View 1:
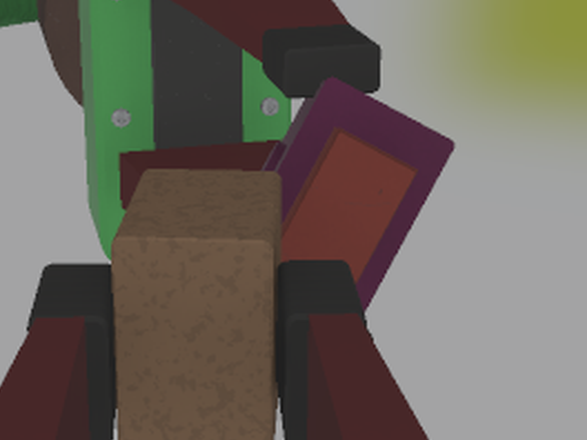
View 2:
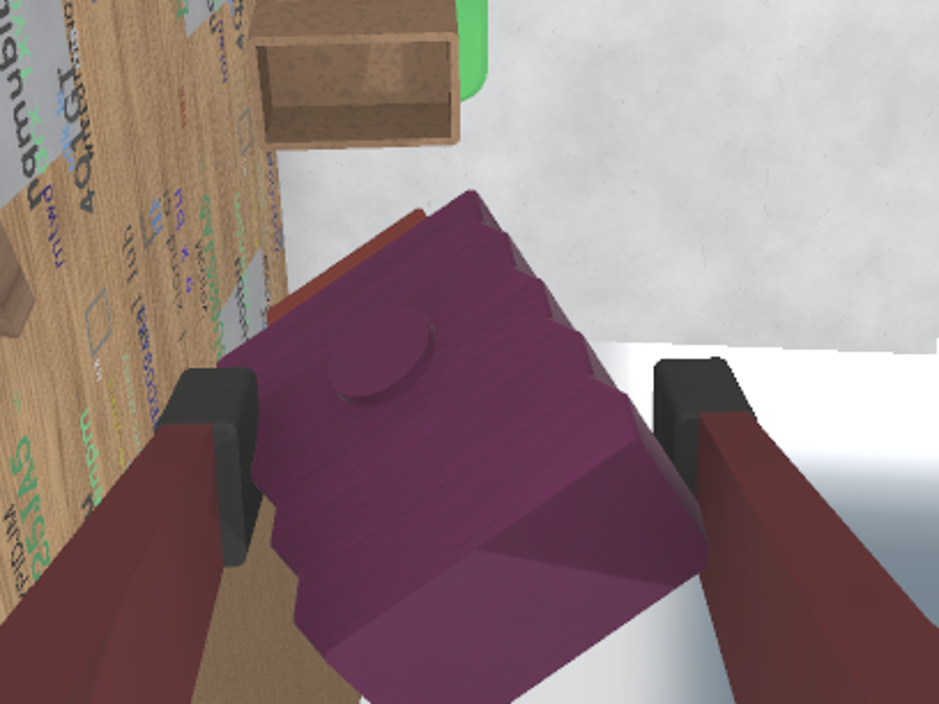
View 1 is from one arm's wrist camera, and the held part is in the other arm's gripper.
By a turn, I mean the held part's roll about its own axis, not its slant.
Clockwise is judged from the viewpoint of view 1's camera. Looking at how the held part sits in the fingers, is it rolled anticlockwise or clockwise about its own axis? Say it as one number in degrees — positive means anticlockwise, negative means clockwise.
-29
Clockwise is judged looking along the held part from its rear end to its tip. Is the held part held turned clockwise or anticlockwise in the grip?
anticlockwise
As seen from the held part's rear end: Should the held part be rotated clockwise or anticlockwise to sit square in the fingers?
clockwise
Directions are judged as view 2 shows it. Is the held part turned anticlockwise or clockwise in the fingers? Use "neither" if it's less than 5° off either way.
anticlockwise
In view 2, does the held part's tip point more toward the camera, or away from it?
away
